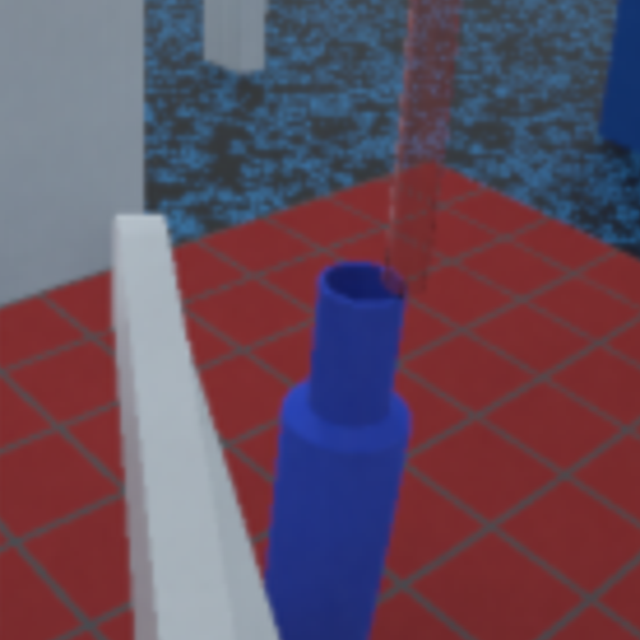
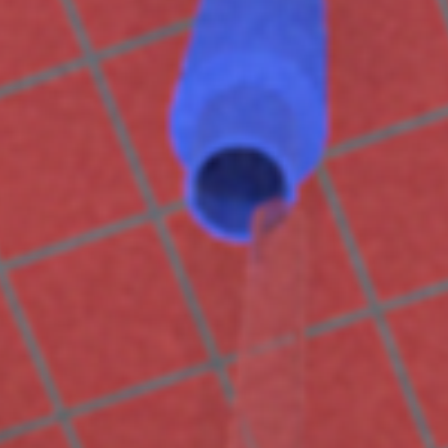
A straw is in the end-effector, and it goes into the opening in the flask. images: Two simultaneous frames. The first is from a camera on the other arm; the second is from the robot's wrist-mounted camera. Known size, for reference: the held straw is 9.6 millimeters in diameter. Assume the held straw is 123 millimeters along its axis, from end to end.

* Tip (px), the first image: (404, 284)
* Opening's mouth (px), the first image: (363, 282)
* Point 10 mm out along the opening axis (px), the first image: (367, 240)
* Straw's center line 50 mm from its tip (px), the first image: (430, 54)
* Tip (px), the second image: (279, 226)
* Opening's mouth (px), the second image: (240, 190)
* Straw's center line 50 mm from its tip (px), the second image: (271, 358)
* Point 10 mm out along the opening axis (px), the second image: (237, 211)
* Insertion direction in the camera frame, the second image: [0.04, -0.20, 0.98]
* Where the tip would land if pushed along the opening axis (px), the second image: (279, 222)
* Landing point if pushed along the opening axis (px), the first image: (403, 291)
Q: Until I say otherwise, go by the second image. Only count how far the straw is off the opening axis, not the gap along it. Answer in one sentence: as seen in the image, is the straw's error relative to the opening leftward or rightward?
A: Its error is rightward.
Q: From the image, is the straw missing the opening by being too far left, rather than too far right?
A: No
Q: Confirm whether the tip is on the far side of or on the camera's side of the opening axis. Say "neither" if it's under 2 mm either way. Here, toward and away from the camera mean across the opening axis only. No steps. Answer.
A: Far side
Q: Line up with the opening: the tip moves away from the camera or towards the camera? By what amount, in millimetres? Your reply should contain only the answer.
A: Towards, 5.3 mm
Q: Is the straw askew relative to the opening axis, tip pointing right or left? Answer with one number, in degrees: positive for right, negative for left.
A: 0
